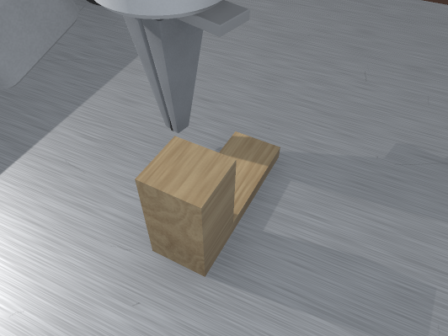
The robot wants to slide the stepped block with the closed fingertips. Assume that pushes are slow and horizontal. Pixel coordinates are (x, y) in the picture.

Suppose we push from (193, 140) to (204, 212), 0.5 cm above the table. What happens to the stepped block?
It slides, and turns clockwise by about 10° (seen from above).
